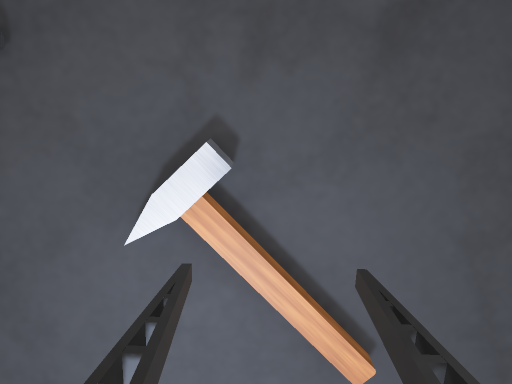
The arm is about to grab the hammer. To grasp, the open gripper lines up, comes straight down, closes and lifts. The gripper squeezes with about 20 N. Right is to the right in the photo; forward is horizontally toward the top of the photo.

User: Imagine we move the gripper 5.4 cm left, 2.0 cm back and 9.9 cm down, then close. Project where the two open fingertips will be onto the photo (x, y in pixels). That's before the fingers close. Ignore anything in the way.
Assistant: (137, 235) and (237, 238)

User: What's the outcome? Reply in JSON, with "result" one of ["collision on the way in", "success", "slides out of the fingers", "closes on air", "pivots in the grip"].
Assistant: {"result": "collision on the way in"}

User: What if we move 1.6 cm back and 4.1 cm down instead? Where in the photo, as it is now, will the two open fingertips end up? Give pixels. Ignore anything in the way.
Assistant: (205, 266) and (334, 270)
